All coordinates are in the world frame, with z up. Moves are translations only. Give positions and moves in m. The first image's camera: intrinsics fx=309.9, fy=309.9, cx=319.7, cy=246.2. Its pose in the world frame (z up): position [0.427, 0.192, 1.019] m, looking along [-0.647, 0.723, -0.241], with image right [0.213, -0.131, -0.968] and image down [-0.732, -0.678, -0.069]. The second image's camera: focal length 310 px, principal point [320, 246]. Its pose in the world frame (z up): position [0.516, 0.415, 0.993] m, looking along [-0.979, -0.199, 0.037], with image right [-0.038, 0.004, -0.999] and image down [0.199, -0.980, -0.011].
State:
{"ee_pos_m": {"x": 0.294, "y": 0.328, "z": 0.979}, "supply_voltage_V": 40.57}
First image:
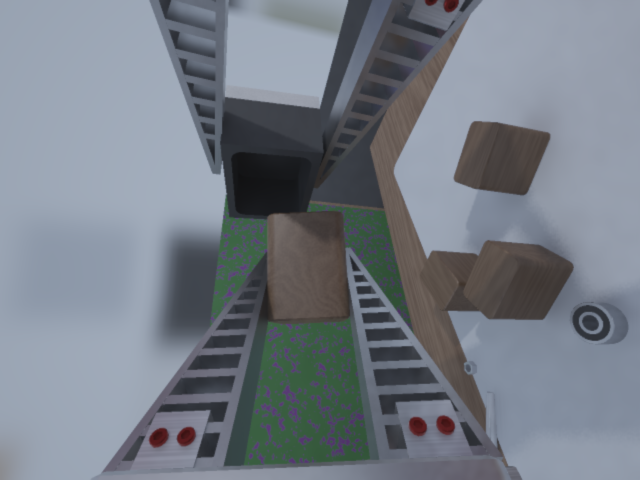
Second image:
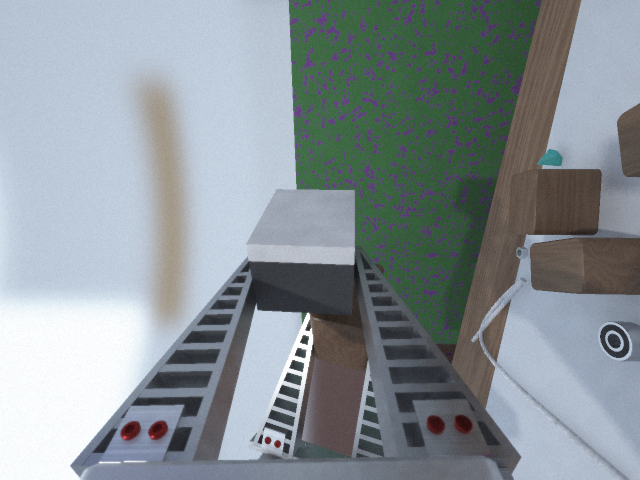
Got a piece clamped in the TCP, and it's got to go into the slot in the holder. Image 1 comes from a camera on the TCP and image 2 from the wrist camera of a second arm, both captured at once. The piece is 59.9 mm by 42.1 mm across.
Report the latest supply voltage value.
40.57 V
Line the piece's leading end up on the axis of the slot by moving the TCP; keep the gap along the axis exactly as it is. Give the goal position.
{"x": 0.303, "y": 0.324, "z": 1.004}
